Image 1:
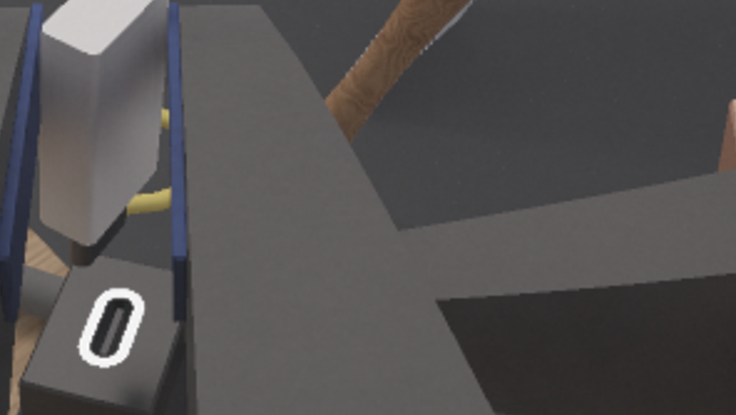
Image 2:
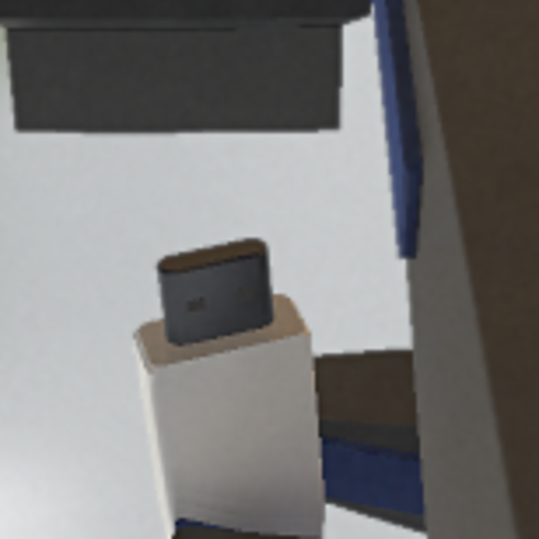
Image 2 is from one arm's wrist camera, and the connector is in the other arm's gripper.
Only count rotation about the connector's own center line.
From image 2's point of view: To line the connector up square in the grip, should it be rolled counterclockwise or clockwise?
Clockwise
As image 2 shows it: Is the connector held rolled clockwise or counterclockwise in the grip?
Counterclockwise
